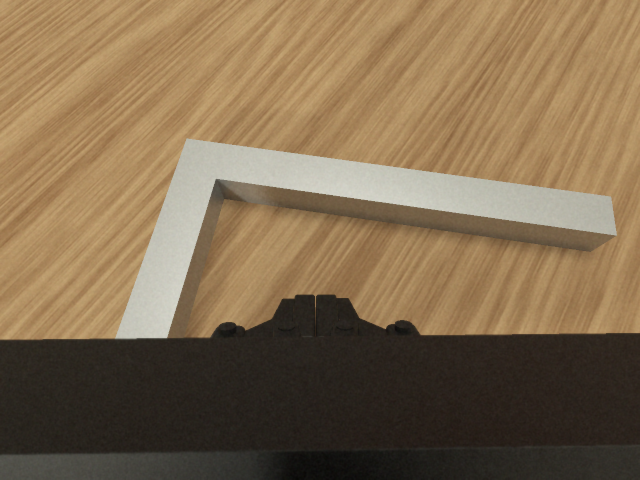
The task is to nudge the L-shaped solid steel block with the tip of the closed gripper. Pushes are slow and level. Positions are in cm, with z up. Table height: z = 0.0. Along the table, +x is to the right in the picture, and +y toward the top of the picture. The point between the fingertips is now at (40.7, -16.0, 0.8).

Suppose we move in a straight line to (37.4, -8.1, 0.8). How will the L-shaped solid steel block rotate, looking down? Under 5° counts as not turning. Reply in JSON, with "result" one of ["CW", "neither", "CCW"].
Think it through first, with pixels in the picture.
The push goes from (315, 326) to (233, 127).
In the picture, it goes mostly up.
The center of mass is at (327, 215).
The push's line passes left of the center of mass.
Pushing up, left of the center of mass, turns it clockwise.
Answer: {"result": "CW"}
